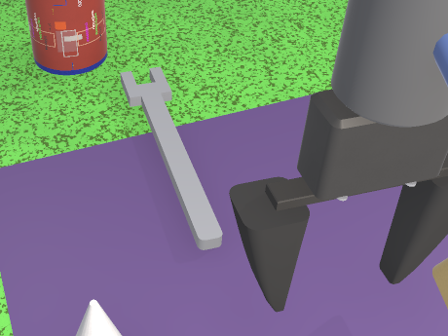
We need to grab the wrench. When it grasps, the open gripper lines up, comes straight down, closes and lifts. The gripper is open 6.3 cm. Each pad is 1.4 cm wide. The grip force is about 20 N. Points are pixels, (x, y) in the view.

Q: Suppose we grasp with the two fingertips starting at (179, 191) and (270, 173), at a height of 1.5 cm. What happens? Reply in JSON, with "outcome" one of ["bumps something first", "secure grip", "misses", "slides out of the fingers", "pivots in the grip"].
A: {"outcome": "misses"}
